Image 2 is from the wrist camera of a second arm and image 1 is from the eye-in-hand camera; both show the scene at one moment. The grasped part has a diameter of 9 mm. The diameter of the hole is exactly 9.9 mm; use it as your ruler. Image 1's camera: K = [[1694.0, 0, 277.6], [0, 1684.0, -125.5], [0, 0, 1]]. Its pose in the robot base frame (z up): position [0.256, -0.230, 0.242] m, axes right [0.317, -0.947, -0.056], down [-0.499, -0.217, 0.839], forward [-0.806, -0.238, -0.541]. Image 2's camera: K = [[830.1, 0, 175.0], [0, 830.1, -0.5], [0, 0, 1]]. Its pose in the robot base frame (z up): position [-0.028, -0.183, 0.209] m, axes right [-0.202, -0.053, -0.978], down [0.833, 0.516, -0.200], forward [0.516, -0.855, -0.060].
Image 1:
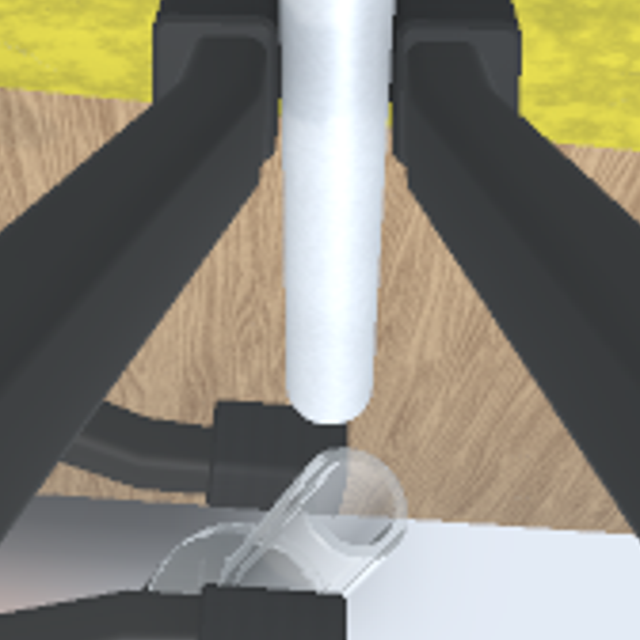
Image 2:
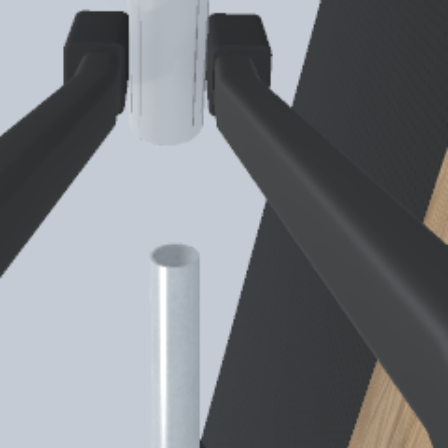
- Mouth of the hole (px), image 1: (354, 502)
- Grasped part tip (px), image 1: (329, 384)
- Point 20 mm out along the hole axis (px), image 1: (422, 429)
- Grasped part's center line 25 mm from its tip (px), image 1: (332, 252)
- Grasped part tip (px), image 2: (174, 255)
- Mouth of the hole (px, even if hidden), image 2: (166, 122)
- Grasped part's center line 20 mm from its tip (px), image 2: (175, 353)
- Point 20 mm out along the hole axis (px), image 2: (164, 203)
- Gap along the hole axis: 21.8 mm
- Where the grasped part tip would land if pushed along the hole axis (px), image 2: (177, 165)
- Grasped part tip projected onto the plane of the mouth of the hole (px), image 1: (263, 467)
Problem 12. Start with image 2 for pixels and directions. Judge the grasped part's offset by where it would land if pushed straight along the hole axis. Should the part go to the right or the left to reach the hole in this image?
The left
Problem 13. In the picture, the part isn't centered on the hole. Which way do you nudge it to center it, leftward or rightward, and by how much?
Leftward, 2.1 mm
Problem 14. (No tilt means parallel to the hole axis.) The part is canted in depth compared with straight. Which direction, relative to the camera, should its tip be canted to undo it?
Toward the camera
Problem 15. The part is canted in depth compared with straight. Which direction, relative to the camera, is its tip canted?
Away from the camera
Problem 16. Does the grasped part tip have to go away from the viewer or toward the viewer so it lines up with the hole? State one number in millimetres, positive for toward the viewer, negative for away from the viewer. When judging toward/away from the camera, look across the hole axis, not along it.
-11.1
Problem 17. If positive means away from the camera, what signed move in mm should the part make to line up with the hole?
+11.1 mm
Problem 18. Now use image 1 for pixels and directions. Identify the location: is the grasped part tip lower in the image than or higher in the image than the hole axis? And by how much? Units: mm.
2.6 mm higher
